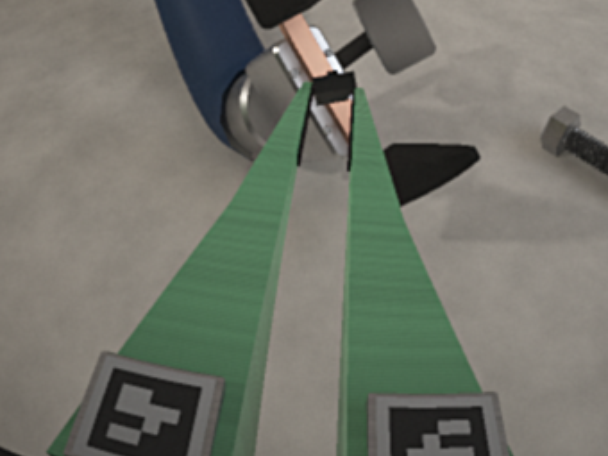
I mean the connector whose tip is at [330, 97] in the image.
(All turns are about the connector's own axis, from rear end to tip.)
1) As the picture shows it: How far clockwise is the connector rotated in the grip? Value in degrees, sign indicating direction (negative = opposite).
-16

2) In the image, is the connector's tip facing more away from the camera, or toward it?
away

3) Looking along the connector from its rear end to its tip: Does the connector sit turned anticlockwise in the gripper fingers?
yes
